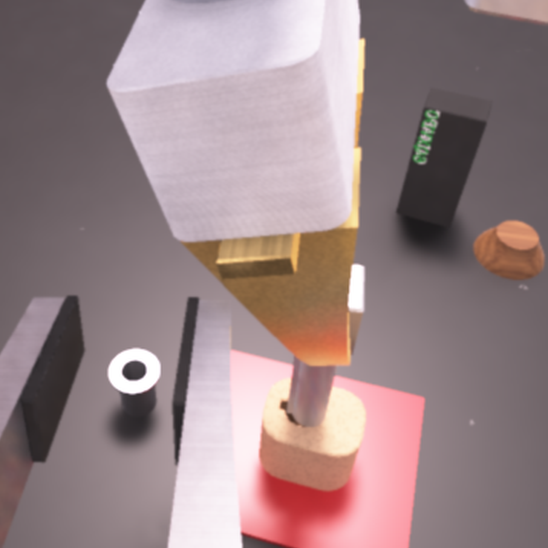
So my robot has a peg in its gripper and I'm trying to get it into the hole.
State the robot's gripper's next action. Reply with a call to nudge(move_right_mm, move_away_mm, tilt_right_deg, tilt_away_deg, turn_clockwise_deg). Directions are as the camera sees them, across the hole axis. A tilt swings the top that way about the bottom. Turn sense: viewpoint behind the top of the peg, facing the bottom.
nudge(-2.8, 2.2, 0, 1, 7)
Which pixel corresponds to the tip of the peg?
[309, 411]
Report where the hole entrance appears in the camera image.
[302, 409]
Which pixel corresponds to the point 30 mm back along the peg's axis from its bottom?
[316, 372]
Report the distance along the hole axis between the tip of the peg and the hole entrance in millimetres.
2.7 mm
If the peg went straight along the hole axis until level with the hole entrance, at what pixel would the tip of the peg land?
[308, 415]
